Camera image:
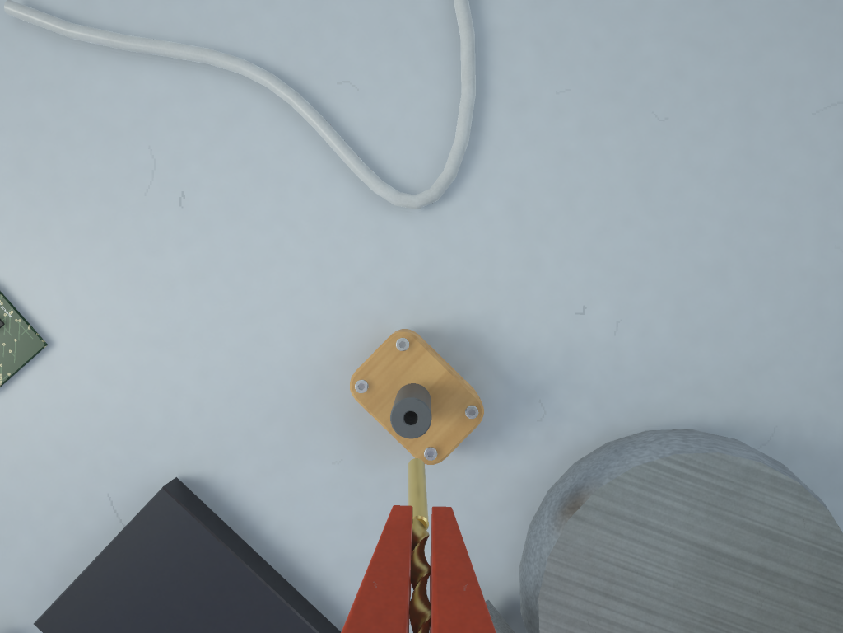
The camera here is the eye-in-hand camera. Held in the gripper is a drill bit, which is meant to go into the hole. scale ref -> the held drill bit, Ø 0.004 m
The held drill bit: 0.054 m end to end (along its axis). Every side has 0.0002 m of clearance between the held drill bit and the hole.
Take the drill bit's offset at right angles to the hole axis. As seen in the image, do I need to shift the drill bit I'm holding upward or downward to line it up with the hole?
upward

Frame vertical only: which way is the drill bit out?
Toward the bottom

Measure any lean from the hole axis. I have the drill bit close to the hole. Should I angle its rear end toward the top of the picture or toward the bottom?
Top

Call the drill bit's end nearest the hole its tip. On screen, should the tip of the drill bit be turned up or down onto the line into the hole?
down

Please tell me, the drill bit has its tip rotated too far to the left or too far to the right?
Too far to the left.

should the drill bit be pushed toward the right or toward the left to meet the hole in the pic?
toward the left

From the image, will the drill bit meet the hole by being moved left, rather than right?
Yes

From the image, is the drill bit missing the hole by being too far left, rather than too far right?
No
